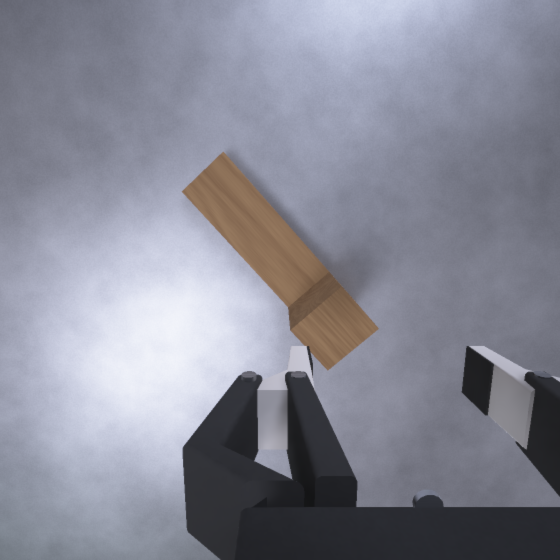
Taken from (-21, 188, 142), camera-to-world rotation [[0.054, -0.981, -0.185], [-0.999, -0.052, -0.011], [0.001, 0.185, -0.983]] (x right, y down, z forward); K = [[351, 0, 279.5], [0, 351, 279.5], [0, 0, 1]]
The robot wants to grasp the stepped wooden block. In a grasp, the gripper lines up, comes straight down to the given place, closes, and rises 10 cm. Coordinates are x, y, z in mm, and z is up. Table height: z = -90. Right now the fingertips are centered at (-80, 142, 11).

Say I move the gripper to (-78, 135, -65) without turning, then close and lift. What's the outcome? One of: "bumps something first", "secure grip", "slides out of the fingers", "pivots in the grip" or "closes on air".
bumps something first

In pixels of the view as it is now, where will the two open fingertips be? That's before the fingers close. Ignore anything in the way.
(310, 312) and (412, 312)

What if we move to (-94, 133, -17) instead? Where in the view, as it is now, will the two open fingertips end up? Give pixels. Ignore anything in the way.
(320, 372) and (448, 372)

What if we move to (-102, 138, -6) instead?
(311, 398) and (446, 398)

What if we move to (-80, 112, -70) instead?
(346, 315) and (445, 315)

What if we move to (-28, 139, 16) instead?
(326, 241) and (499, 241)
